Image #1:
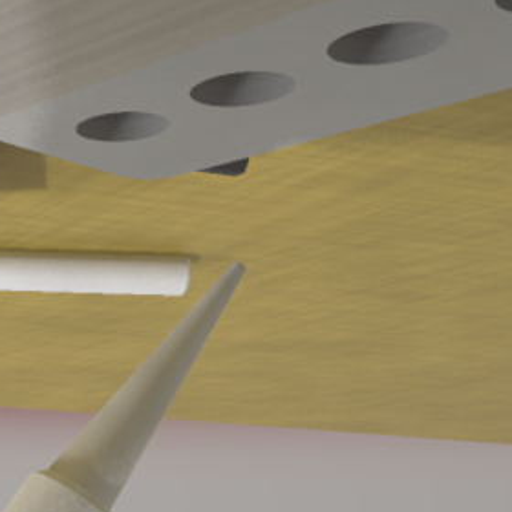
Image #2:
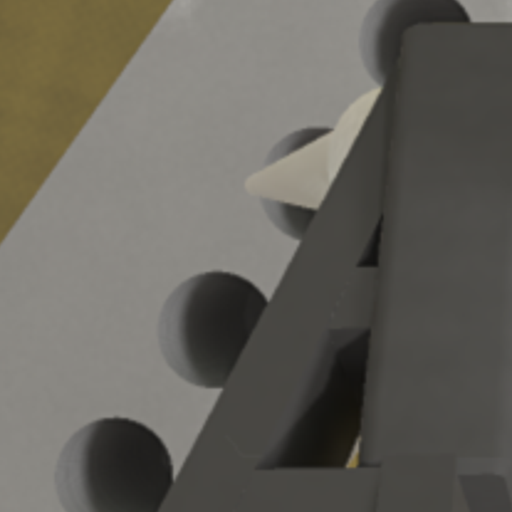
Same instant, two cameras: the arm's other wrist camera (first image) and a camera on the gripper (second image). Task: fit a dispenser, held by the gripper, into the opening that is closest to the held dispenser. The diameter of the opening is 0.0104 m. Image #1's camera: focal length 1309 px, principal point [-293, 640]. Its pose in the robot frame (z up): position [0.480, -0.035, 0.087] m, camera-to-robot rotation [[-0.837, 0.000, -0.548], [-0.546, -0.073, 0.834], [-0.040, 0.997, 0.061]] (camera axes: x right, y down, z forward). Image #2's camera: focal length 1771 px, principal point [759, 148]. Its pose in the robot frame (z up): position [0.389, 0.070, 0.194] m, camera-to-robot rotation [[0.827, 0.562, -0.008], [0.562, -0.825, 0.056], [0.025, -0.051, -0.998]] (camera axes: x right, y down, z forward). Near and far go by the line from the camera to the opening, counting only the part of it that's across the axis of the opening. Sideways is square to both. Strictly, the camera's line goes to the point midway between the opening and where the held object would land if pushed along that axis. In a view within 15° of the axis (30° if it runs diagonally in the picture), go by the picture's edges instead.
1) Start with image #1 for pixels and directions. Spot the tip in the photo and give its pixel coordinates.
[240, 265]
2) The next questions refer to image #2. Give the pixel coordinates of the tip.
[255, 185]
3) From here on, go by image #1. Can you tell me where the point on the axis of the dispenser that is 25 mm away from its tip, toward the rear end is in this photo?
[99, 461]
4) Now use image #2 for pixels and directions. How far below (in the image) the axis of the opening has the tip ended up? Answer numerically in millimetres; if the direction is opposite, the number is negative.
1
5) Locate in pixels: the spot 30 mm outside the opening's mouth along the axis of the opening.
[224, 172]
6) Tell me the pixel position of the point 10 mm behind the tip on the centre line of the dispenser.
[298, 179]
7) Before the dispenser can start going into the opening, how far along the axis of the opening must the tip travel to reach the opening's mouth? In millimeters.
18 mm
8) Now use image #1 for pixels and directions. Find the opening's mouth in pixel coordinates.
[241, 89]
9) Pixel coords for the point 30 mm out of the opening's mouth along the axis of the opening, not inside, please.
[223, 376]
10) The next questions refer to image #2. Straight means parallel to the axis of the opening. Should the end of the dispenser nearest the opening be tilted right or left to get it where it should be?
right
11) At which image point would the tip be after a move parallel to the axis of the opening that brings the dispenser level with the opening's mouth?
[308, 191]
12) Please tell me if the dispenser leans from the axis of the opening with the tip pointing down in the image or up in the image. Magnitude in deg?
Down, 1 deg
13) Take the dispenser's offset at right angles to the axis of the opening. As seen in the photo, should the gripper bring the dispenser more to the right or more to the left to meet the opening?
It should bring it more to the right.
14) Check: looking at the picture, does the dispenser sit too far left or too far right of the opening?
Too far left
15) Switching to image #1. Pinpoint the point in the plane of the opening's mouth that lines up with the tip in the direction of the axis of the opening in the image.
[251, 87]
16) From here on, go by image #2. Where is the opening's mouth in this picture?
[317, 184]
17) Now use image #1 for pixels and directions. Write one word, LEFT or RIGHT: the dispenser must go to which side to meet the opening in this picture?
LEFT
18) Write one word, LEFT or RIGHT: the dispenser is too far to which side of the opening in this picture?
RIGHT
